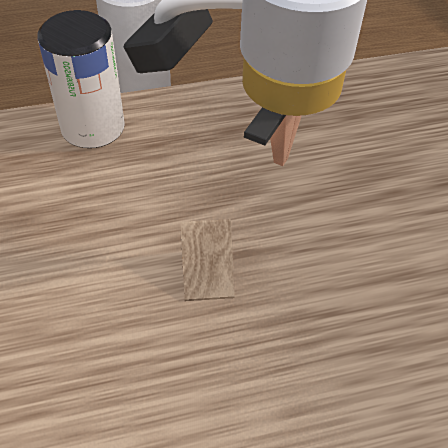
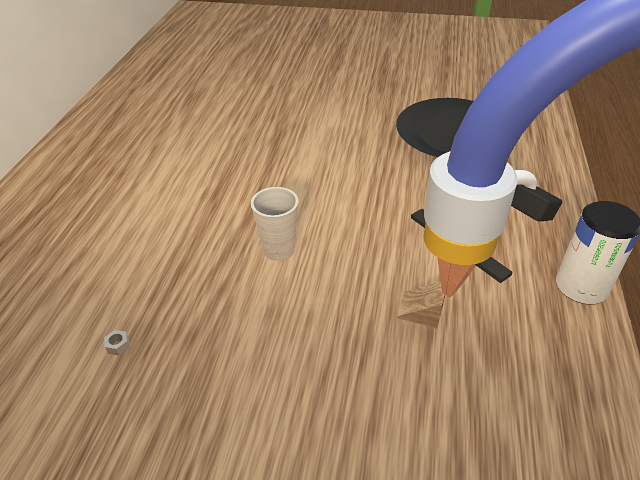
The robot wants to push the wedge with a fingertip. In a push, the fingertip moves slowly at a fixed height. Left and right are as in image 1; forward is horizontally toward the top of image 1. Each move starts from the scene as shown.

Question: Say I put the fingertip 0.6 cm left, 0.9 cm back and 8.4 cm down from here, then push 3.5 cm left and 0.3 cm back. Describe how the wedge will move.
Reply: It slides, and turns counterclockwise by about 10° (seen from above).

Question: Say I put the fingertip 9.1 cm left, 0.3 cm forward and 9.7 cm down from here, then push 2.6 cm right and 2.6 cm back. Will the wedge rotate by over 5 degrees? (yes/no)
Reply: yes

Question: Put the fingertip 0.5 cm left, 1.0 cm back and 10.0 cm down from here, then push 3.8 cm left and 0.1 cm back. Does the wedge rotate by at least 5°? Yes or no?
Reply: Yes
